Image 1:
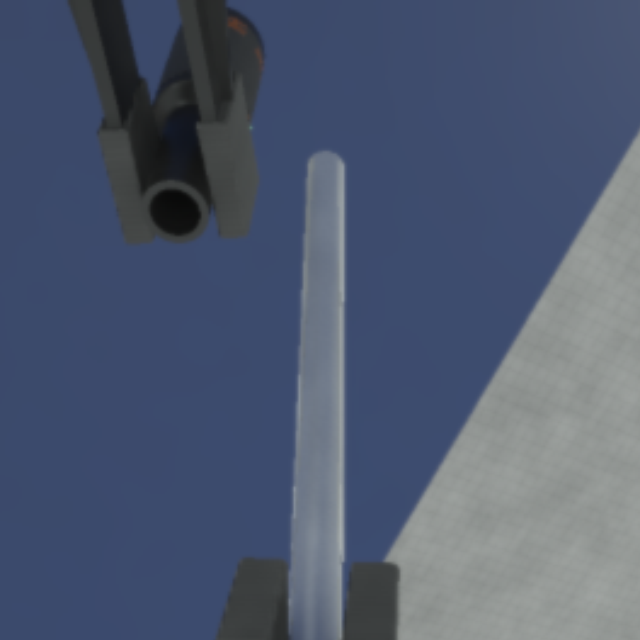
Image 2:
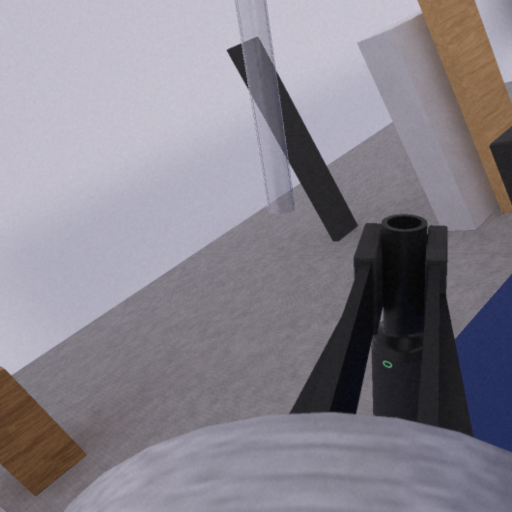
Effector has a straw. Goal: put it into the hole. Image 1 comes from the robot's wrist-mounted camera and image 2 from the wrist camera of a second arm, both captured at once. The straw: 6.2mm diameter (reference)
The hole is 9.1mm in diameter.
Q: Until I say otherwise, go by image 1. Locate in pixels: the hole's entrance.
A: (175, 212)

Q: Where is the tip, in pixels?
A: (326, 168)

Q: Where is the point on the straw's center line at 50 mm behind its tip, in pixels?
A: (322, 327)

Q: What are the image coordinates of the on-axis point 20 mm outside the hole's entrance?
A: (159, 269)

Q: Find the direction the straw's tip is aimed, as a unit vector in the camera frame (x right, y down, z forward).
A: [-0.07, -0.70, 0.71]

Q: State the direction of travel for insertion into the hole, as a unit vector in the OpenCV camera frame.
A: [-0.02, -0.70, 0.71]

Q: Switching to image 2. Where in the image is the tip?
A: (281, 209)

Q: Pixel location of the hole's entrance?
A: (404, 222)

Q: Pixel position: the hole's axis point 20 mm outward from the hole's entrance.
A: (404, 146)

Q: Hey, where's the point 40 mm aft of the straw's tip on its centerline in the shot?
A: (254, 29)

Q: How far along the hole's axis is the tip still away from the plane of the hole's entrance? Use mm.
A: 6.1 mm

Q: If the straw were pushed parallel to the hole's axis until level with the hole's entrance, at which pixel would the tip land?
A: (284, 232)

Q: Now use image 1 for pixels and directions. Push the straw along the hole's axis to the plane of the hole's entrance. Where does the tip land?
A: (328, 152)

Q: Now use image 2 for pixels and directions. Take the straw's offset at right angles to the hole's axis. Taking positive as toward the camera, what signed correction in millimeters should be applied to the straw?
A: -4.1 mm

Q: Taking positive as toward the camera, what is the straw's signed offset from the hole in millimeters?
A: +4.1 mm

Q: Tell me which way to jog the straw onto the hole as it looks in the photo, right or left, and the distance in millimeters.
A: Right, 29.8 millimeters
